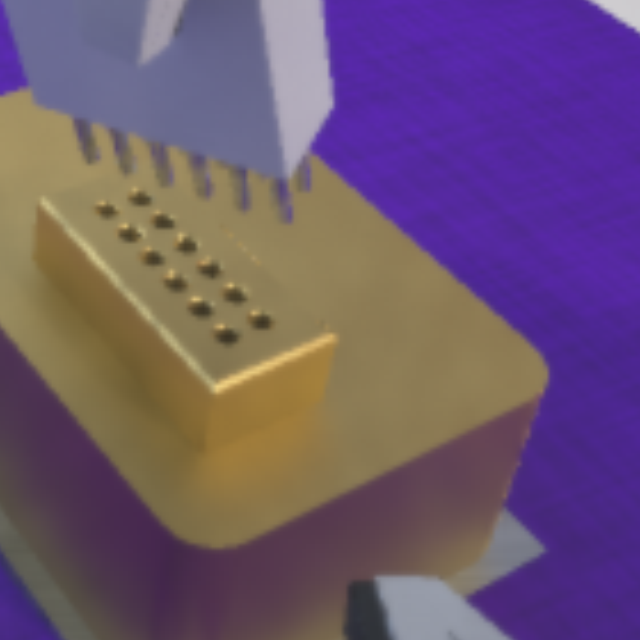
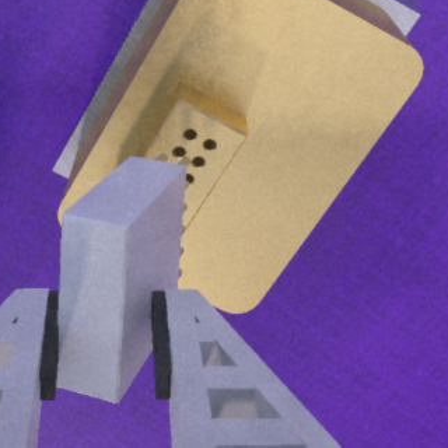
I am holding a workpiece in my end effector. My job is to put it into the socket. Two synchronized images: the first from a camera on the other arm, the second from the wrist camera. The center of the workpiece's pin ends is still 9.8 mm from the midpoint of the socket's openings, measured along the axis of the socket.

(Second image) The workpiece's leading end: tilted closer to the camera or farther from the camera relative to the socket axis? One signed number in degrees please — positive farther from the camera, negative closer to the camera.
8
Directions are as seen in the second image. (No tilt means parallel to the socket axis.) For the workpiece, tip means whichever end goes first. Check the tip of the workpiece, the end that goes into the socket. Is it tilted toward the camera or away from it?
Away from it
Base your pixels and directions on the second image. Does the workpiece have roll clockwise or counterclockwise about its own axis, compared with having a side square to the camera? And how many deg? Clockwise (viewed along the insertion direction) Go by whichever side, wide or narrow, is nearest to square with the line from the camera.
Counterclockwise, 33°
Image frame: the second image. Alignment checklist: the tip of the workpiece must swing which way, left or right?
left
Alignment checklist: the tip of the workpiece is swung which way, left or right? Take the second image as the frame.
right
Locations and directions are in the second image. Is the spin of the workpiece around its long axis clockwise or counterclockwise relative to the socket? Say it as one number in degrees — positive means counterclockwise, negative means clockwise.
27
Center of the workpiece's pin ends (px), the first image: (195, 171)
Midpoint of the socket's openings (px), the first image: (181, 262)
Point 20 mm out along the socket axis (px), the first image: (210, 67)
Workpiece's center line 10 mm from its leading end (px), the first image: (176, 85)
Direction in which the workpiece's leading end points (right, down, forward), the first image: [0.17, 0.66, 0.73]
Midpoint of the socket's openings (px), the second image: (172, 183)
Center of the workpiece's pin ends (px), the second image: (170, 215)
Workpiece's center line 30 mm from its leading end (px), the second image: (90, 310)
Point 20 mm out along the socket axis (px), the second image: (168, 254)
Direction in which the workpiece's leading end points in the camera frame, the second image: [0.32, -0.19, 0.93]
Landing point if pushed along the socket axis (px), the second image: (172, 183)
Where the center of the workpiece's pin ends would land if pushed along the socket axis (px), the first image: (181, 262)
